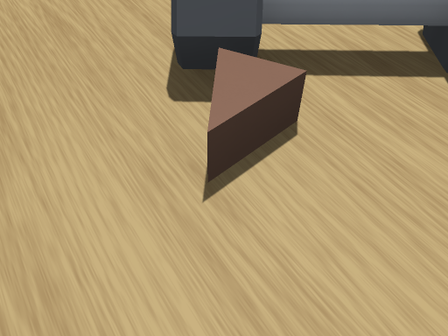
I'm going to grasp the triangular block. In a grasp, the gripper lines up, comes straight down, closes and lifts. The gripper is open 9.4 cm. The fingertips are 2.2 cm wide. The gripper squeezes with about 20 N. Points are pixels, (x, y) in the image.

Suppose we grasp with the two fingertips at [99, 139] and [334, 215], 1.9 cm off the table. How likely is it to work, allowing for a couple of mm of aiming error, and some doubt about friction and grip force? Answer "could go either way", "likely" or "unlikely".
could go either way
